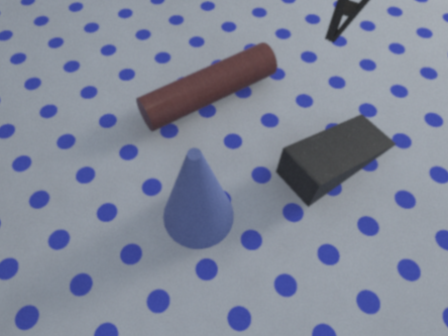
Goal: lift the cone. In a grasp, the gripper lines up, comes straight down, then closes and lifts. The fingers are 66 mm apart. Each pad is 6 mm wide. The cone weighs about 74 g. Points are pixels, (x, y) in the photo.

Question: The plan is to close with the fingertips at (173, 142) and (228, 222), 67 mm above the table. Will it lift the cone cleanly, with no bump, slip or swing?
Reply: Yes
